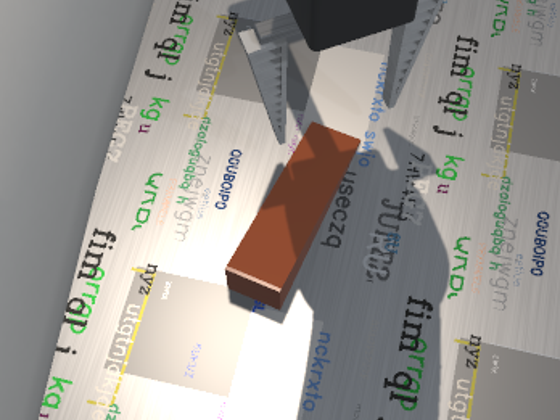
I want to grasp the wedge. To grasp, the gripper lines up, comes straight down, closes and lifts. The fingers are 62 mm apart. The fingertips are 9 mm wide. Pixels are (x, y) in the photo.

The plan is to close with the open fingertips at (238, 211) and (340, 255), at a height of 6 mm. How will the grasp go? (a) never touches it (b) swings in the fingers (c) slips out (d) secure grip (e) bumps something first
d
